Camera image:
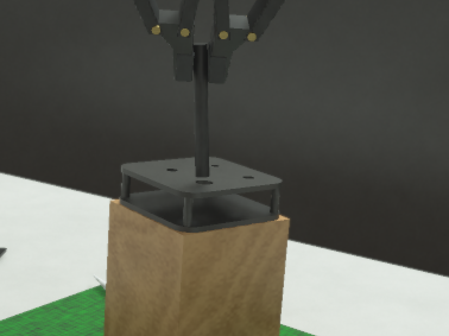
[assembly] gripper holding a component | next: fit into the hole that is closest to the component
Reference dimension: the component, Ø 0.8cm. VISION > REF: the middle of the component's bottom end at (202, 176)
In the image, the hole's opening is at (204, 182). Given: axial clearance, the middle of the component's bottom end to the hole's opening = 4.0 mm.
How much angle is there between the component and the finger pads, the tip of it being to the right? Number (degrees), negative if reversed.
5

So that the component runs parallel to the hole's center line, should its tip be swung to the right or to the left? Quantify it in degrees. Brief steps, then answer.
Tip at (202, 176)
50 mm back along its center line: (200, 87)
If it were straight, that would be at (208, 88)
The difference has a component of 7.4 px to the left
At about 1.81 px/mm, that's 7.4 / 1.81 = 4.1 mm
Its tail end leans asin(4.1 / 50) = 5° that way, so its tip points to the right
Answer: 5° left

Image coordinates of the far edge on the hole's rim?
(204, 180)

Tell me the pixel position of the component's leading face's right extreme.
(209, 175)

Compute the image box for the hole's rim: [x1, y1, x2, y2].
[195, 180, 213, 184]

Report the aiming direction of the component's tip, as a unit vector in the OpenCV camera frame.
[0.01, 0.98, 0.20]

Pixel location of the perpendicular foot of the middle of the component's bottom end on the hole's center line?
(204, 175)

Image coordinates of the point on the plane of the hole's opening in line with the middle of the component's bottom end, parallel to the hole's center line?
(201, 183)
